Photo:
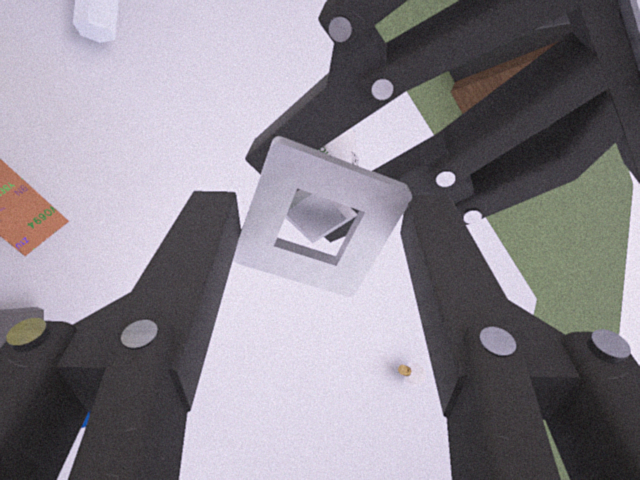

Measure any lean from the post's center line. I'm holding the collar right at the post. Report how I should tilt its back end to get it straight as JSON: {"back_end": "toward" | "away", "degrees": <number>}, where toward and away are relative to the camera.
{"back_end": "away", "degrees": 5.3}

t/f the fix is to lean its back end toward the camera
false

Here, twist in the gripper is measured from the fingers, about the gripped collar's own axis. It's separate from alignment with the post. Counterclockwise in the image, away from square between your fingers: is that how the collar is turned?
No

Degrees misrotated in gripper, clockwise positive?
+21.2°

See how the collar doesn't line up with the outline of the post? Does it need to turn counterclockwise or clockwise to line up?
clockwise
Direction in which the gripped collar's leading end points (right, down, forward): [-0.02, -0.55, 0.83]
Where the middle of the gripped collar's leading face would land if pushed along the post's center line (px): (318, 202)

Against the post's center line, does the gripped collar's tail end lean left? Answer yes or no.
No
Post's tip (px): (316, 216)
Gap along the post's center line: 8 mm
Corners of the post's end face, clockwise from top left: (284, 213), (319, 189), (347, 218), (313, 240)

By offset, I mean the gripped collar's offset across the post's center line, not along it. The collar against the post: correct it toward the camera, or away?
away

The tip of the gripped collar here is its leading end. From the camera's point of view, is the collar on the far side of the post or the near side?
The near side
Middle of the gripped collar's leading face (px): (317, 220)
